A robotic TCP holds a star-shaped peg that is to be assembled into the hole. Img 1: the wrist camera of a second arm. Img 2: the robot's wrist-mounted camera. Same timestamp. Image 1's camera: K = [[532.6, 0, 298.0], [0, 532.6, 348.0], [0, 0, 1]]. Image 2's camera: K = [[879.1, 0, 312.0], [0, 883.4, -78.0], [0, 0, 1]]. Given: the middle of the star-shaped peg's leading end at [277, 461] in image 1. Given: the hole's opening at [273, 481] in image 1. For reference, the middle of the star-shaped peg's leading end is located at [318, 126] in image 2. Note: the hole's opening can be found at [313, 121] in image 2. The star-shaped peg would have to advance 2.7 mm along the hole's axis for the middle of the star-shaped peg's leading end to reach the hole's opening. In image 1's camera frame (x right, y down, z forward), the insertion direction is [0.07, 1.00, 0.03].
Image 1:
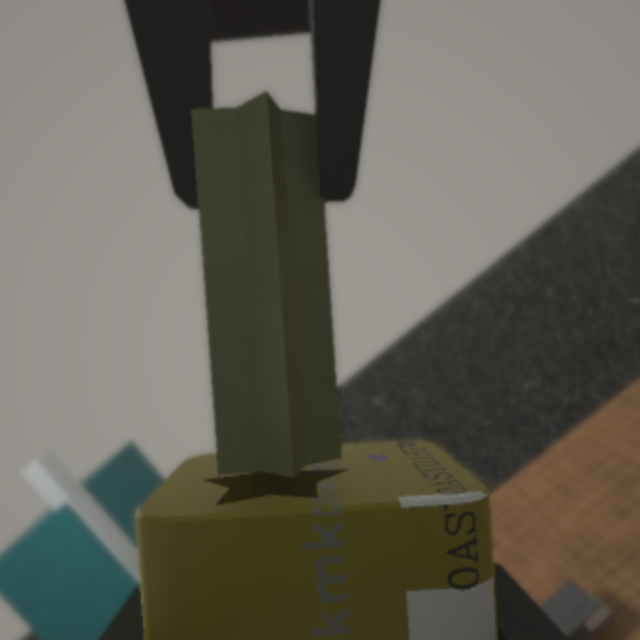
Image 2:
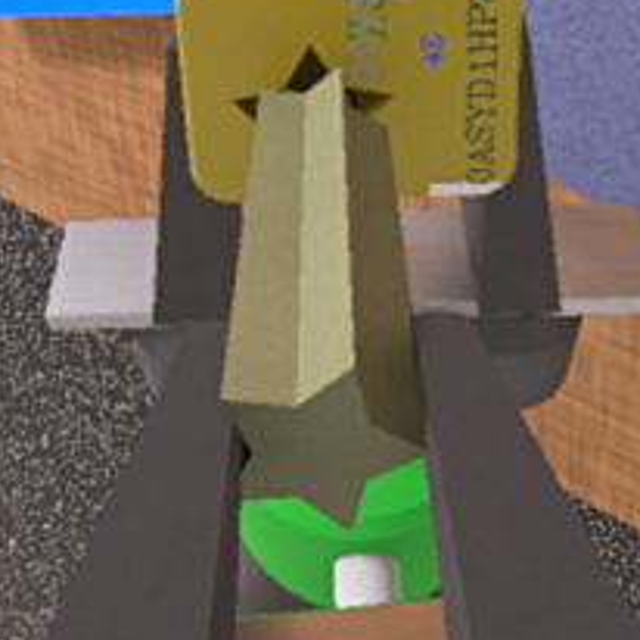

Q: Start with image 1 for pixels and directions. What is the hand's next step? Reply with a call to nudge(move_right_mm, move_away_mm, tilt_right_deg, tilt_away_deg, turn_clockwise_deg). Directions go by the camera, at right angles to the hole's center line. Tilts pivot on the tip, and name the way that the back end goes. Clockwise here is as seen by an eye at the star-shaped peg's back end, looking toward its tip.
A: nudge(-0.8, -0.7, 0, 0, -20)
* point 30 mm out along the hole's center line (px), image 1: [259, 280]
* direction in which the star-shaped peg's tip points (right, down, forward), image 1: [0.07, 1.00, 0.03]
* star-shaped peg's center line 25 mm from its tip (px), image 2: [317, 246]
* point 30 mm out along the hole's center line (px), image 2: [311, 266]
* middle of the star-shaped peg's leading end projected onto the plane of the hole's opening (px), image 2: [318, 116]
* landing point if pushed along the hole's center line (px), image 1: [278, 479]
